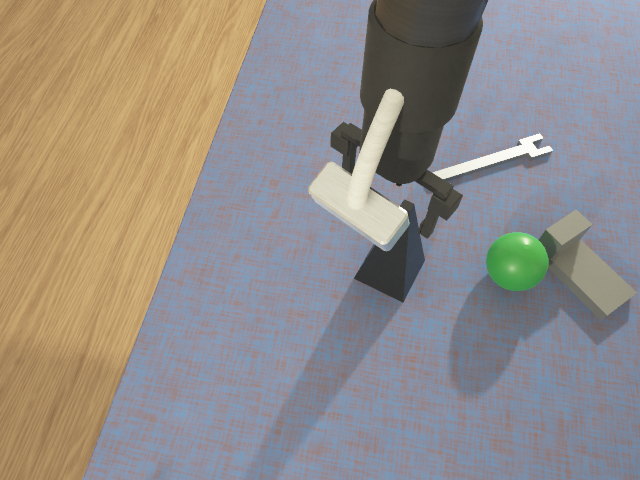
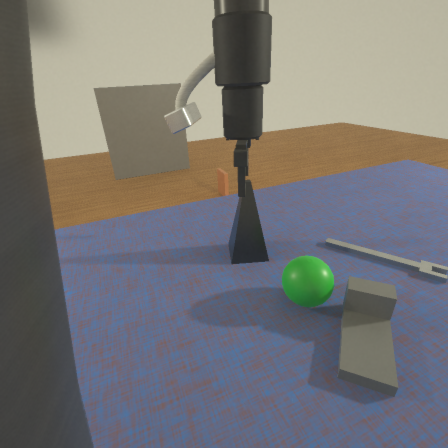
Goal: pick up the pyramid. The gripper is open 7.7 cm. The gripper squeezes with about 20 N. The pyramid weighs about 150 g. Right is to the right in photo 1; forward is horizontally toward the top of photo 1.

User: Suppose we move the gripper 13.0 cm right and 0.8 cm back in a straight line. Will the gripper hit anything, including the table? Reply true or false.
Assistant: false
